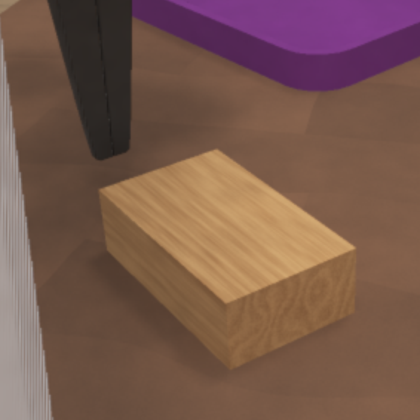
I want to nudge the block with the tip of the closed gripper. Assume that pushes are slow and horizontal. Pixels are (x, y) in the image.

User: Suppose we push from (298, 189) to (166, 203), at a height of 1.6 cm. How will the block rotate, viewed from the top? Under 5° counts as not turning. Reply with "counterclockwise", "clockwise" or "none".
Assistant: counterclockwise
